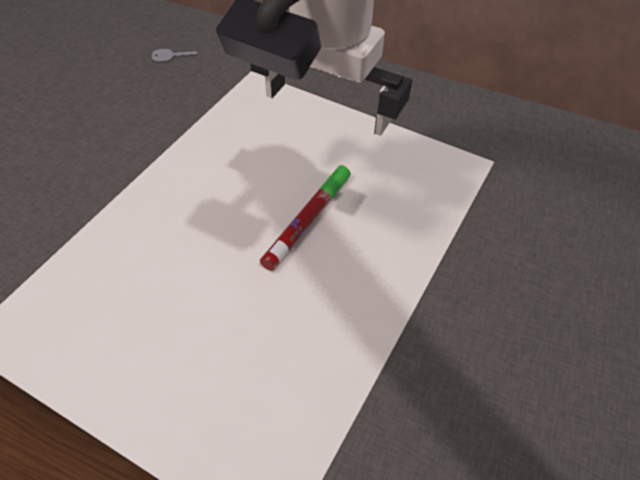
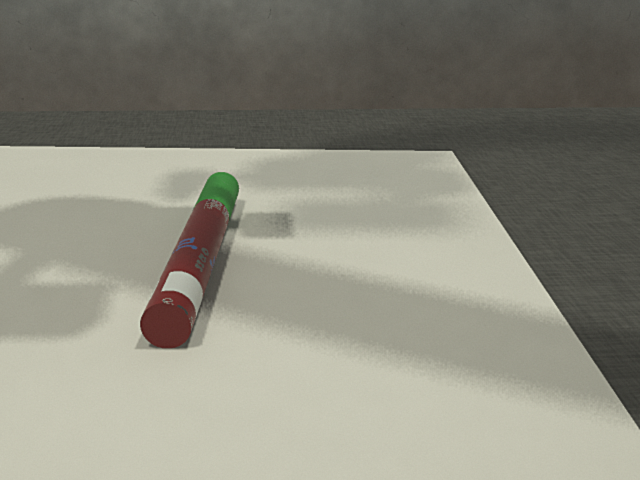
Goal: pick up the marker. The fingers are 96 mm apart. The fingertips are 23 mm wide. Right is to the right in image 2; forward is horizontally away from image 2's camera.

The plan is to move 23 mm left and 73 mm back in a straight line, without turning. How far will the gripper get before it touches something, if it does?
All the way
